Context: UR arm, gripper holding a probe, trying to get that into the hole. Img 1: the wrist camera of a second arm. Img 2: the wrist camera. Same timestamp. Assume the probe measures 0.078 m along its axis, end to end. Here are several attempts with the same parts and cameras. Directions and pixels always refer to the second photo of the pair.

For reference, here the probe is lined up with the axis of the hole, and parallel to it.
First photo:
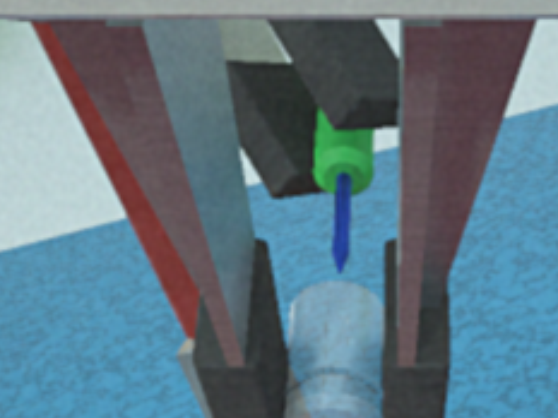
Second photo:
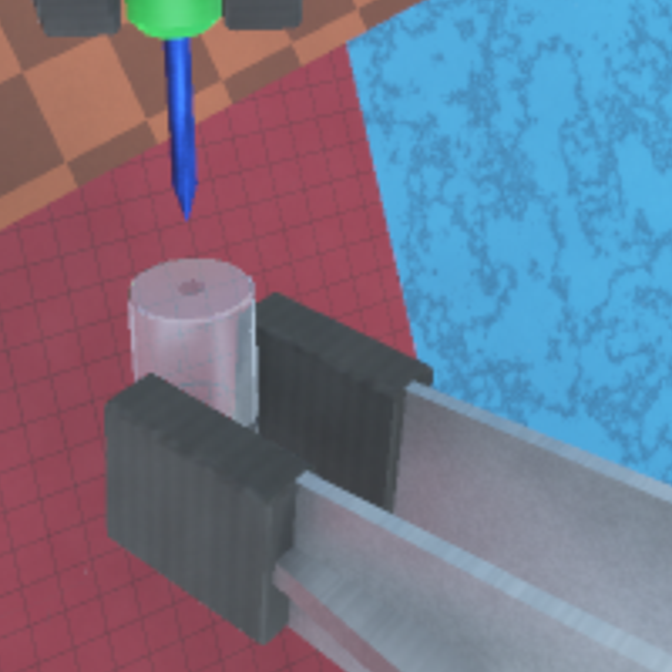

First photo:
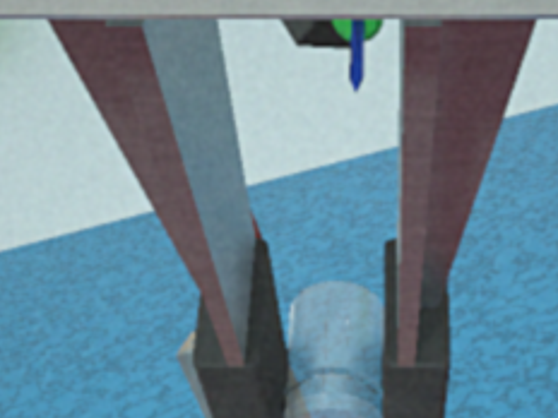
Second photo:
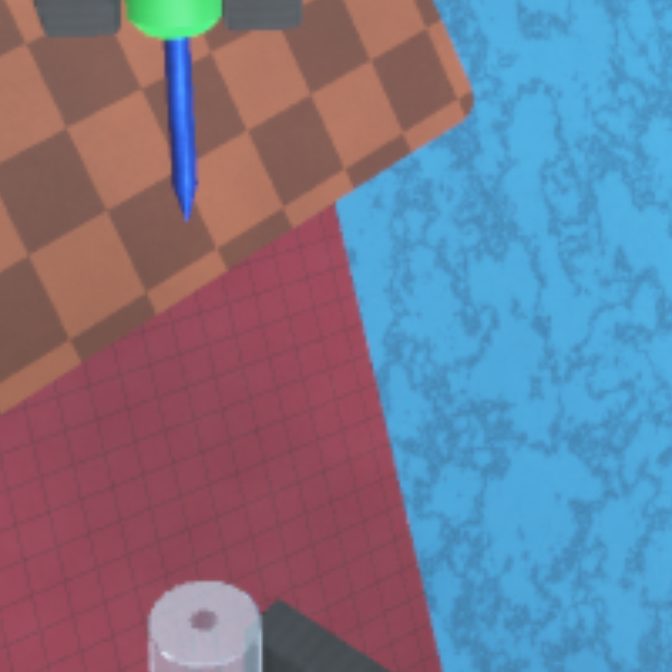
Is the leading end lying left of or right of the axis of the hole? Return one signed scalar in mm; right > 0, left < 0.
0.9
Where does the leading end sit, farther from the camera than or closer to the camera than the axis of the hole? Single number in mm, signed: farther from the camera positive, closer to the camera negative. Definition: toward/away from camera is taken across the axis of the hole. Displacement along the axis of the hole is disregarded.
1.6
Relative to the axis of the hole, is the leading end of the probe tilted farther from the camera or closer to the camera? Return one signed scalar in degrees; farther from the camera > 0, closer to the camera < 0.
0

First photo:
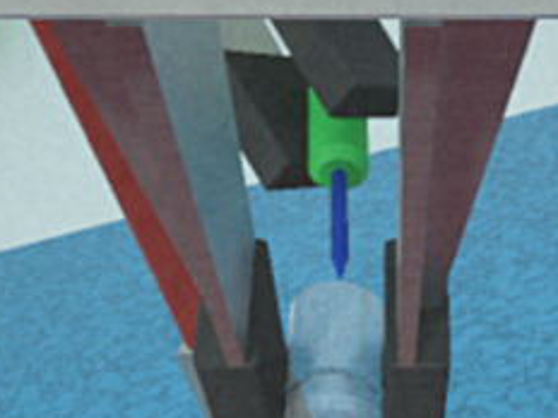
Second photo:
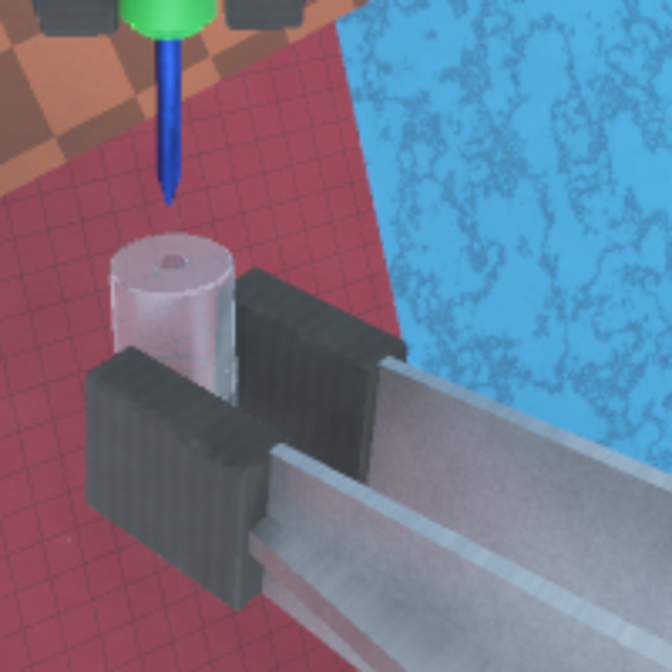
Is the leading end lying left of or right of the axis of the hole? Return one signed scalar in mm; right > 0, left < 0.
0.1
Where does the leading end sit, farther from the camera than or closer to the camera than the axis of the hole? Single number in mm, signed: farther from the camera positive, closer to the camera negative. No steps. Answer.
0.0
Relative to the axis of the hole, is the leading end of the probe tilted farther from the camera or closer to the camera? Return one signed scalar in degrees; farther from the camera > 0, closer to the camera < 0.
5

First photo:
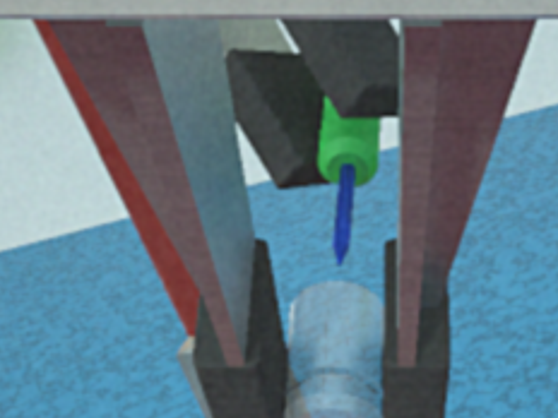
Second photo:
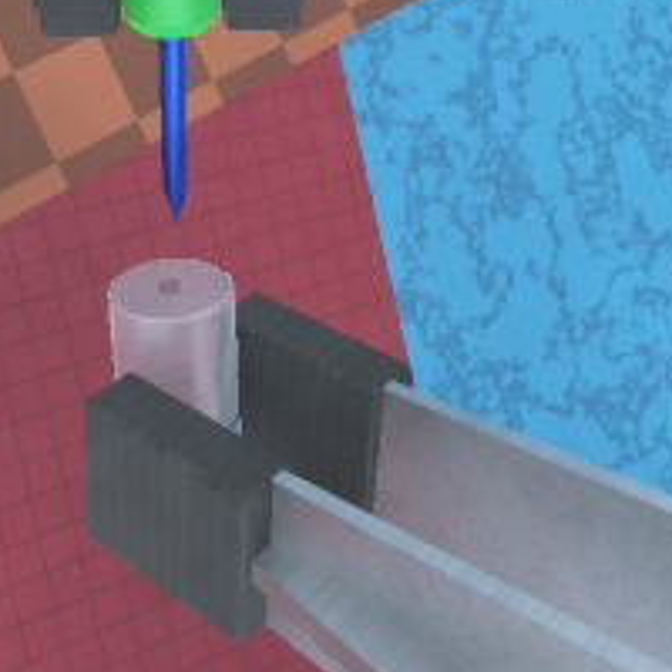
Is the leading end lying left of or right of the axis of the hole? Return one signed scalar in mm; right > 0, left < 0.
1.3
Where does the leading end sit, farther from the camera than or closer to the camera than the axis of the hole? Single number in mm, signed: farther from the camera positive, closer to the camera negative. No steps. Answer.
-1.3
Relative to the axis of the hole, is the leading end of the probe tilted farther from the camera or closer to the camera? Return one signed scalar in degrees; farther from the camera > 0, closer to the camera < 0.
-1

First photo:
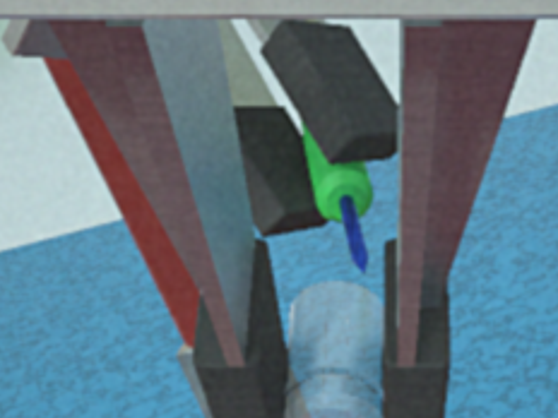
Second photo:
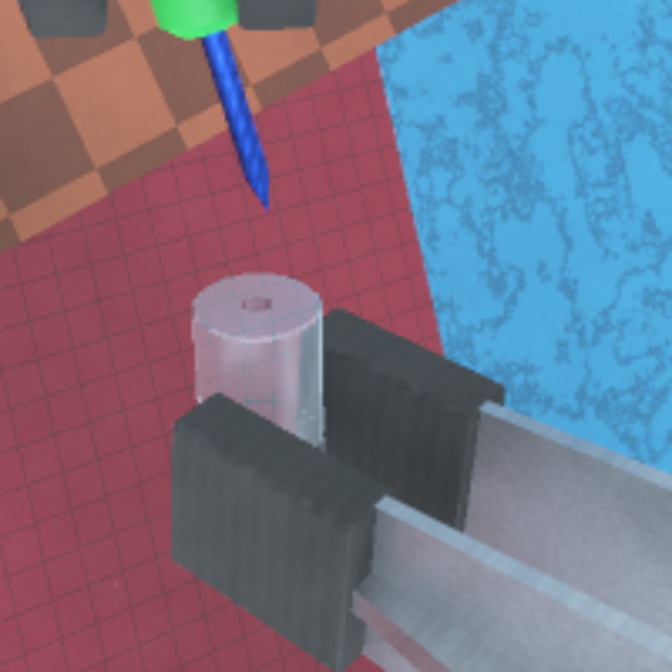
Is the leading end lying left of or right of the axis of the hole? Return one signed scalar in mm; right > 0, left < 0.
1.8
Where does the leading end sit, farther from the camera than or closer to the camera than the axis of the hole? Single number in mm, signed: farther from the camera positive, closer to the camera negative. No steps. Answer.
4.3

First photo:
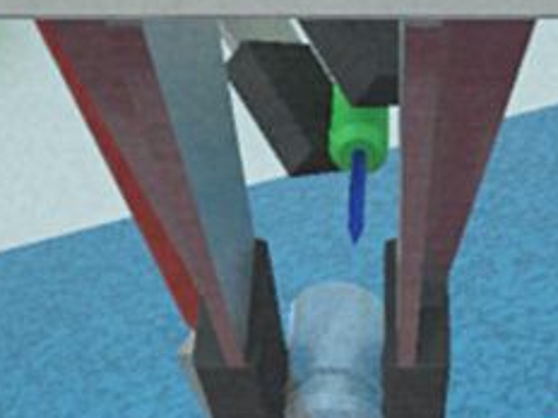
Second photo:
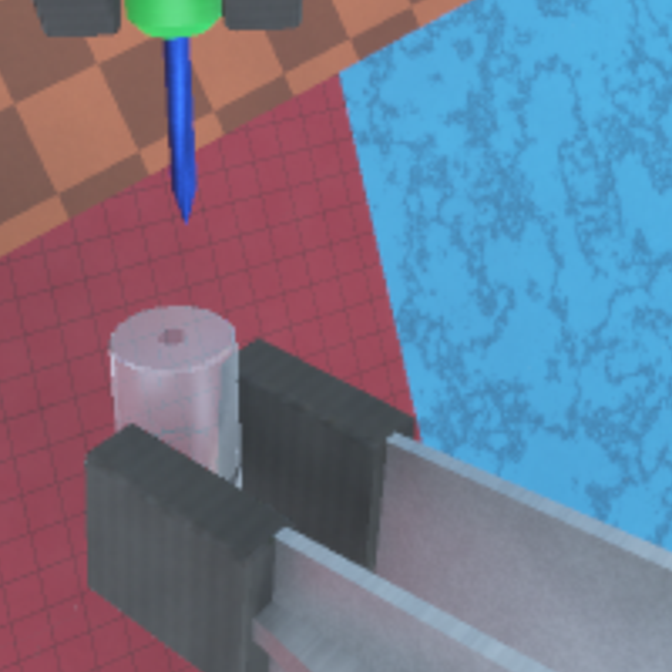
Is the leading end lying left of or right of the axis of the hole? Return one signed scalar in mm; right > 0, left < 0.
2.7
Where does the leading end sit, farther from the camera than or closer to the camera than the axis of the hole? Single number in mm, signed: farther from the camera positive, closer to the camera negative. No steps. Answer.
1.1
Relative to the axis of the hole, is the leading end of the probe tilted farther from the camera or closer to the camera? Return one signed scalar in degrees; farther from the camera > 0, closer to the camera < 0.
-1
